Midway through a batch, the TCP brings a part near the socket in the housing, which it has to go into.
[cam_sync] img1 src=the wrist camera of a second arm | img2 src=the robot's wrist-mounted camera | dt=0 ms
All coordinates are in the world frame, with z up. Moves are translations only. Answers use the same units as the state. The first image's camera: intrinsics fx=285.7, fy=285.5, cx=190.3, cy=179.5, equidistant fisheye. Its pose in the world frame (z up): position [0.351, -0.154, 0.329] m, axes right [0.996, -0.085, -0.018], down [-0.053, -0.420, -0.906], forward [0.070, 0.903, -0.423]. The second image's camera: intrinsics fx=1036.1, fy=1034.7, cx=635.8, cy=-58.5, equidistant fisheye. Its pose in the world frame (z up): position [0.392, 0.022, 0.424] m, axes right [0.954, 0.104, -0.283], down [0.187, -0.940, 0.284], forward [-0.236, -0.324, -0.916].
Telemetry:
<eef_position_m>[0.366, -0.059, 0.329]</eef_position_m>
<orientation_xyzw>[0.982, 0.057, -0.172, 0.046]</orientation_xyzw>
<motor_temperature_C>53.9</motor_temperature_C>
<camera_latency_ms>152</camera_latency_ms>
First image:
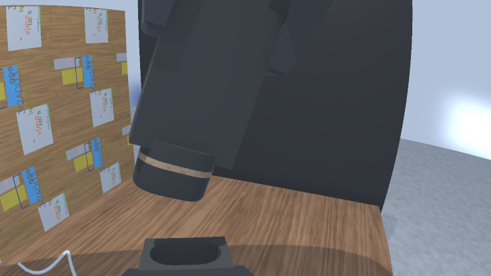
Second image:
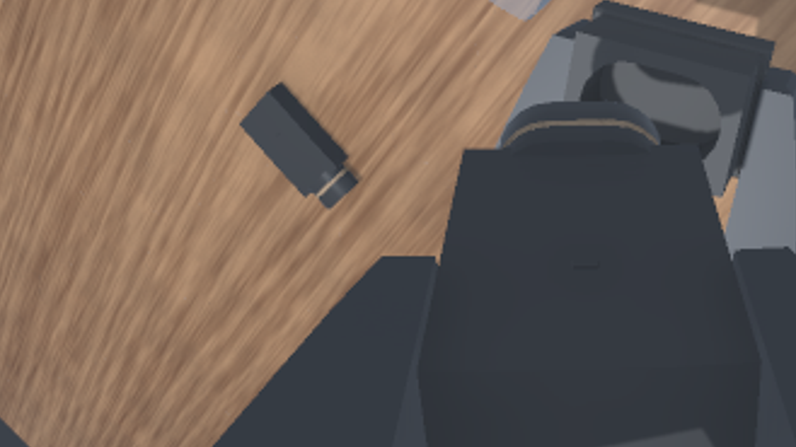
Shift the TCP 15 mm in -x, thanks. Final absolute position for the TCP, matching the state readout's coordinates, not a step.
[0.351, -0.059, 0.329]

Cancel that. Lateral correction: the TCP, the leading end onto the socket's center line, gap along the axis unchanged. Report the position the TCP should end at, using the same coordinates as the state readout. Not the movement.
[0.372, -0.060, 0.329]
